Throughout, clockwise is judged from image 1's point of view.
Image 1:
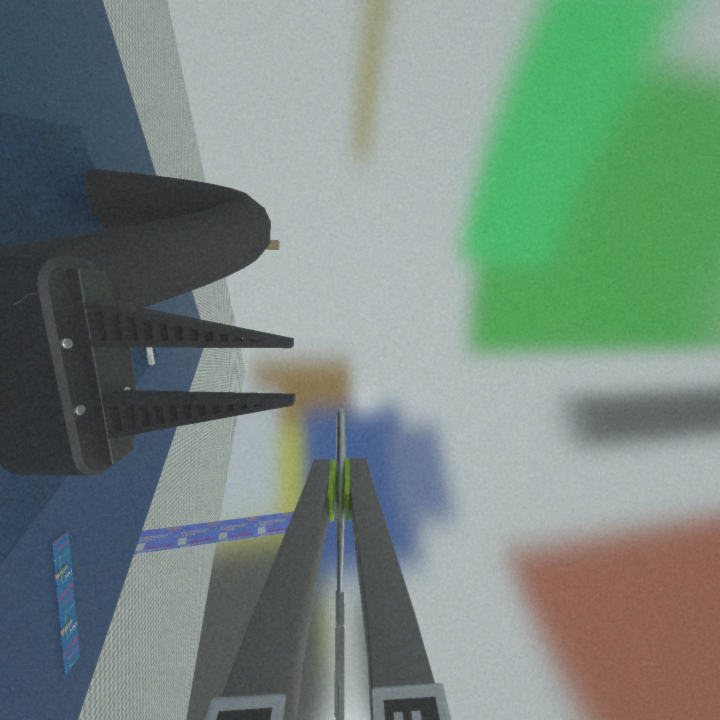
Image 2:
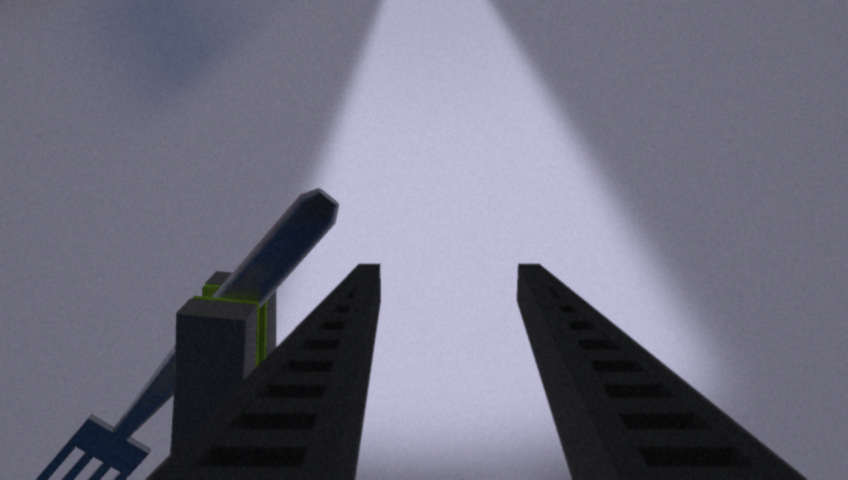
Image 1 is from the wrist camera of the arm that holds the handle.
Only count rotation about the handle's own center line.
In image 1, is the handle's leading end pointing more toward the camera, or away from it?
Away
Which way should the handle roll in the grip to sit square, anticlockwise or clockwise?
Anticlockwise
